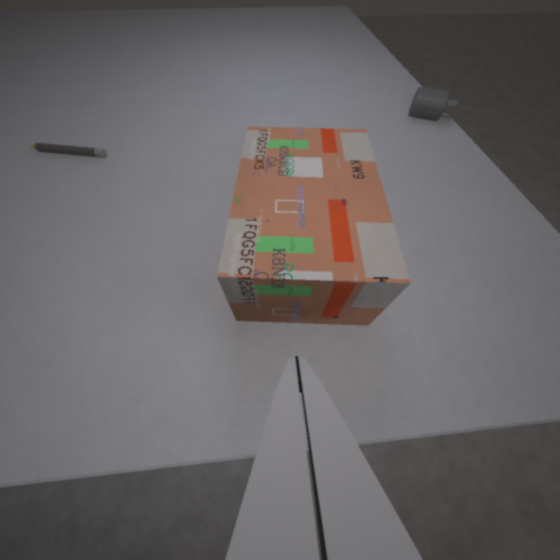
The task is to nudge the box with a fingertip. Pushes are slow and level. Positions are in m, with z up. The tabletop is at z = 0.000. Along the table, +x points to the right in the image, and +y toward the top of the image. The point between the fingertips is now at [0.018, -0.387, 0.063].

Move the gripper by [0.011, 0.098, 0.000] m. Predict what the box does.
It slides along with almost no turn.

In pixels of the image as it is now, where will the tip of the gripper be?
[305, 229]

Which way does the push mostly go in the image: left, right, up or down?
up
